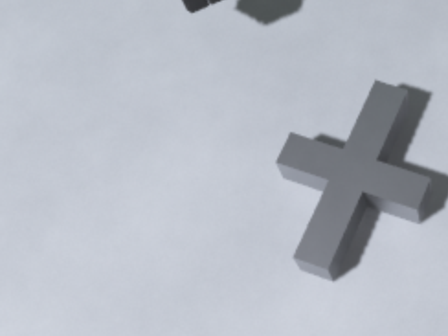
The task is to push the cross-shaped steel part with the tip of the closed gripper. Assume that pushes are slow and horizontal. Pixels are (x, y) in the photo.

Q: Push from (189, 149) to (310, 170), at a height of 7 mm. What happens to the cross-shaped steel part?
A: It slides along with almost no turn.
